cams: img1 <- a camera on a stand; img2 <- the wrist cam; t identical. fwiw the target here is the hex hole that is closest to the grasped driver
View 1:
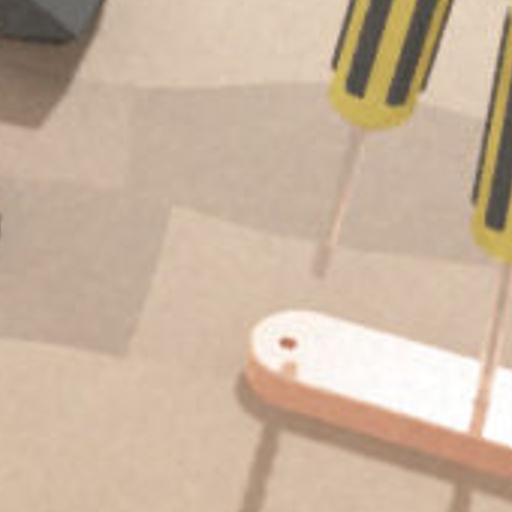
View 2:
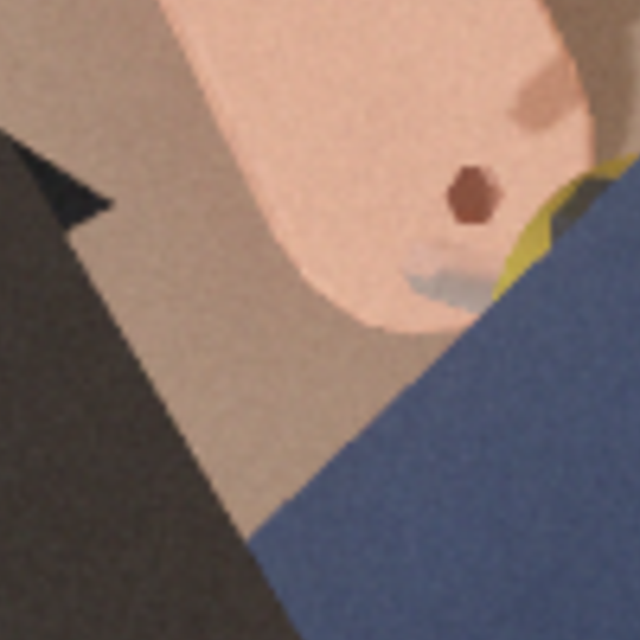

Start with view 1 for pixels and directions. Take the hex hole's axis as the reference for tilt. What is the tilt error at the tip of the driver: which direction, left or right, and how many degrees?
Left, 6.4°
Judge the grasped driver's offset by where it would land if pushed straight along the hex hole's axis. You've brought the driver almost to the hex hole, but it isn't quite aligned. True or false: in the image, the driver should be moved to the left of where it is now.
True
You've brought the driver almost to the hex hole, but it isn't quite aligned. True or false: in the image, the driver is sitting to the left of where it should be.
False
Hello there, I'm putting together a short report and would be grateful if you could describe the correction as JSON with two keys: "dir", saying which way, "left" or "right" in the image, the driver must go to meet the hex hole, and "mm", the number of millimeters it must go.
{"dir": "left", "mm": 4.2}
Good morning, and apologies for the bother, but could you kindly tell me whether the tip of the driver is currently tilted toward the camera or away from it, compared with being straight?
Away
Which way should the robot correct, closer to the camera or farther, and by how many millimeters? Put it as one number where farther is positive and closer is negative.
-6.9 mm
